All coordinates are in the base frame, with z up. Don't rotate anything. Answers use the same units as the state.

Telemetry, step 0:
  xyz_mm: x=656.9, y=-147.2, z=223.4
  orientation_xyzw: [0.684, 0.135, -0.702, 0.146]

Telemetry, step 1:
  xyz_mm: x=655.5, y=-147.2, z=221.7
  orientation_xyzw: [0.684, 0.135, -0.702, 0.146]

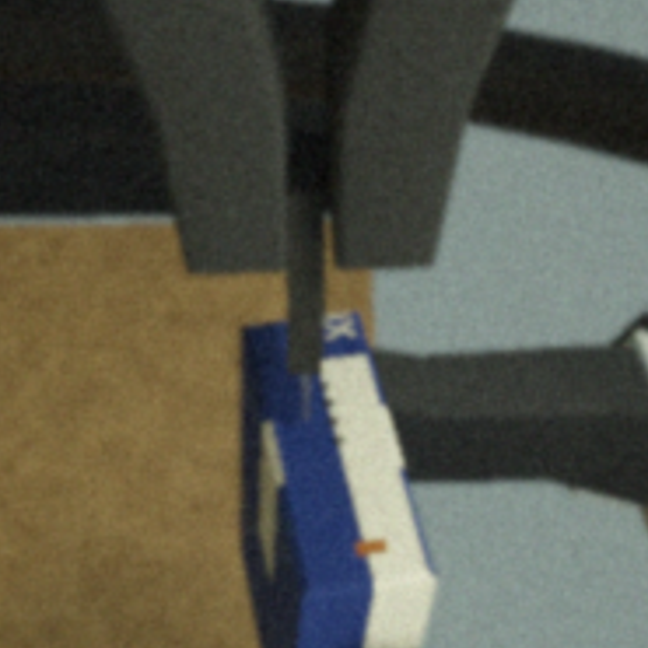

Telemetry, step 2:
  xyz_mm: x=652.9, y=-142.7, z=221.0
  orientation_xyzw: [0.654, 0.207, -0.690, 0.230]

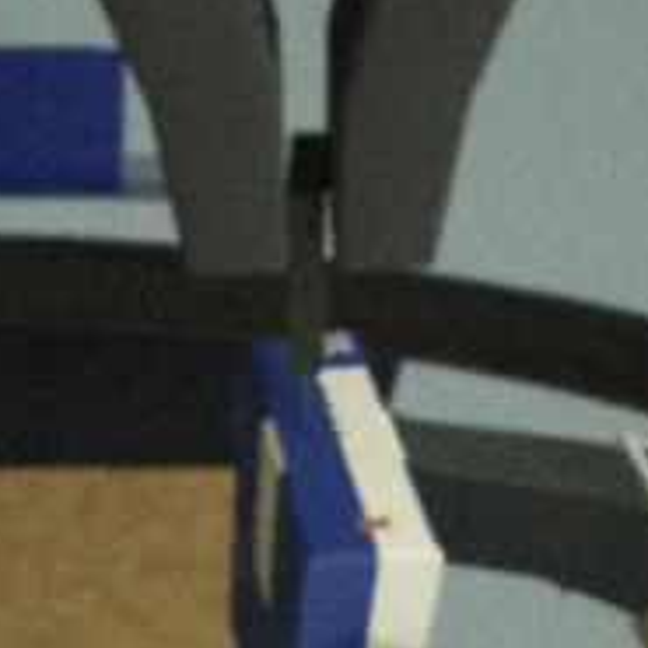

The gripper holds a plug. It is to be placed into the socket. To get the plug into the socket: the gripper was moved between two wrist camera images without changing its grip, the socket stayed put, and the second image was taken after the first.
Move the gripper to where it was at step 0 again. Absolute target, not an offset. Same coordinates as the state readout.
x=656.9, y=-147.2, z=223.4
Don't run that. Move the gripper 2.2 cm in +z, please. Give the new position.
x=652.9, y=-142.7, z=243.0
